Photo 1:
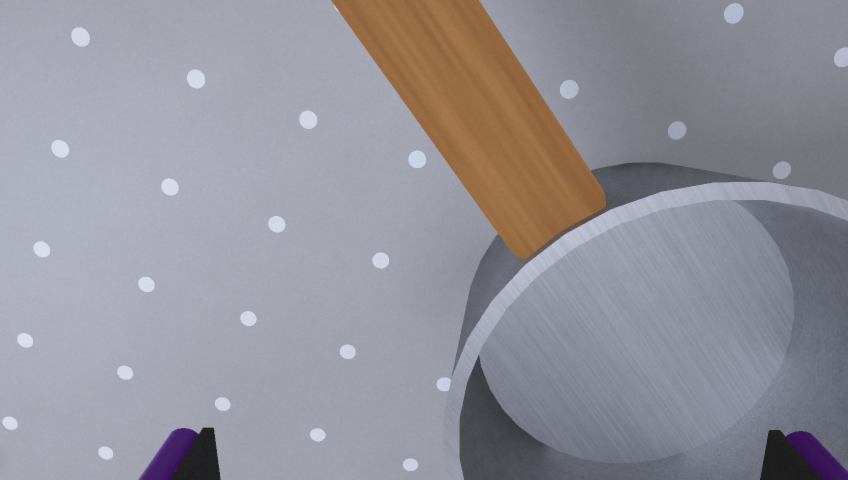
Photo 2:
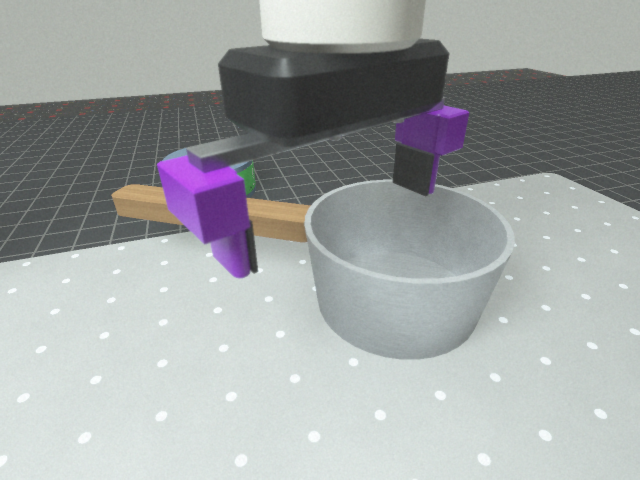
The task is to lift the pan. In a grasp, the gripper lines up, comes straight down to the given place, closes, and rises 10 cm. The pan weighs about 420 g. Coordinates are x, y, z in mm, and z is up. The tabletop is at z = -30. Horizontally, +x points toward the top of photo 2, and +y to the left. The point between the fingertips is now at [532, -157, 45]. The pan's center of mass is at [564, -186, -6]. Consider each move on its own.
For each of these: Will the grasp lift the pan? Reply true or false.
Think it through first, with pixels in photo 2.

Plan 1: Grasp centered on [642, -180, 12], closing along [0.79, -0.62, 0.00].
Open fingertips: [319, 210] and [393, 165]
Their height above the table: 42 mm
Way in: a finger hits the pan at [327, 193].
Answer: false

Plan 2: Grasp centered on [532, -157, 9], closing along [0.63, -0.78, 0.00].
Open fingertips: [252, 322] and [401, 244]
Their height above the table: 39 mm
Way in: clear.
The fingers overlap it by 19 mm from their tips.
Width at the pads: 7 mm
Once gripped, the pads press on it about 10° from head-on.
Weight: about 420 g
Center of mass: [380, 265], 48 mm horizontally from the middle of where it's gripped
The pads can hold that.
Answer: true
